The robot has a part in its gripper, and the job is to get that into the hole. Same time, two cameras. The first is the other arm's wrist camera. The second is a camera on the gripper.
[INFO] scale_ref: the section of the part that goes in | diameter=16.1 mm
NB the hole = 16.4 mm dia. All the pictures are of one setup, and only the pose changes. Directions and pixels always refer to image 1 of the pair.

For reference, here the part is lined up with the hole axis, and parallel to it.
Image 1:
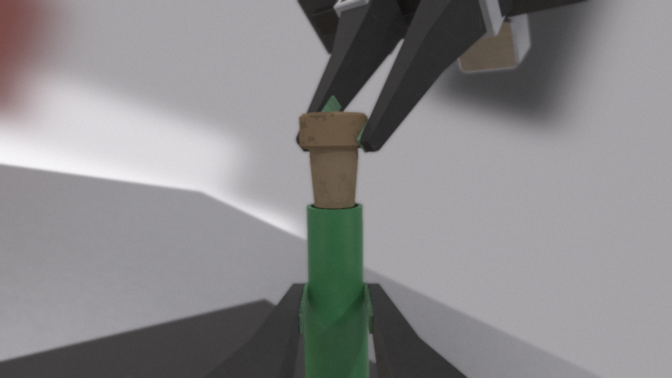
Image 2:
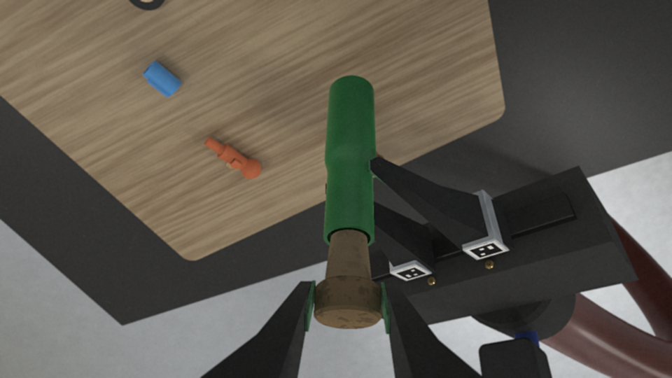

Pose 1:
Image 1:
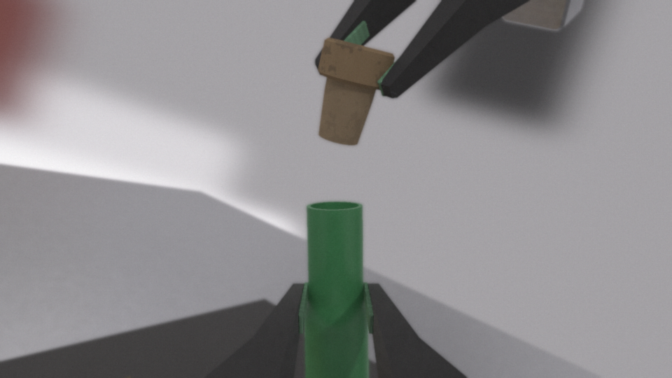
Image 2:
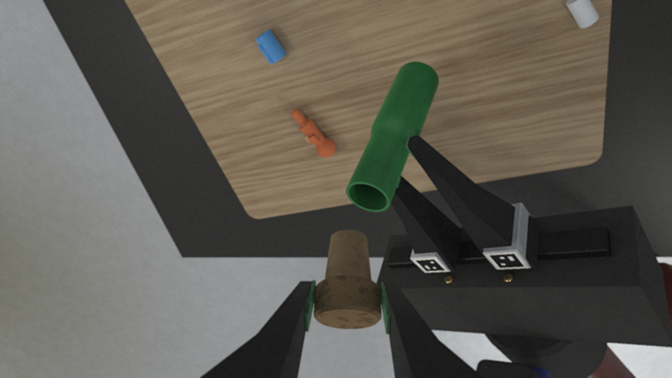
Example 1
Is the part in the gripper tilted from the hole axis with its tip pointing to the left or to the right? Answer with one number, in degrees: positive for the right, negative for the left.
-14
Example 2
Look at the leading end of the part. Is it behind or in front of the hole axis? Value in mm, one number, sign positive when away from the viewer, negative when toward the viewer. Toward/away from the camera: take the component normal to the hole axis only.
1.7
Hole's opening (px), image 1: (334, 205)
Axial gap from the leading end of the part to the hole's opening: 22.2 mm

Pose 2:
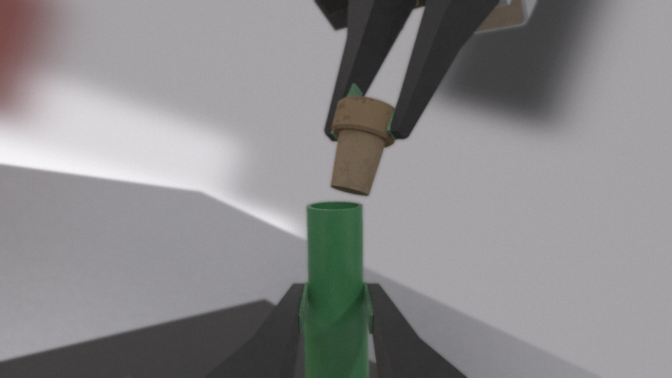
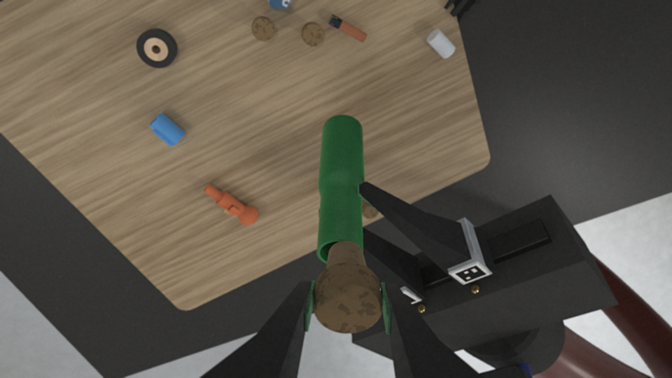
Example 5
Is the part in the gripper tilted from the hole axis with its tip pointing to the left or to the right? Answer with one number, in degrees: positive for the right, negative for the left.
-14
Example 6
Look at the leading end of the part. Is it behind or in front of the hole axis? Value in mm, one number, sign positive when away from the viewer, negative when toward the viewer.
2.5
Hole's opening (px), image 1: (334, 205)
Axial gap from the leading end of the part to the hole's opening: 4.5 mm
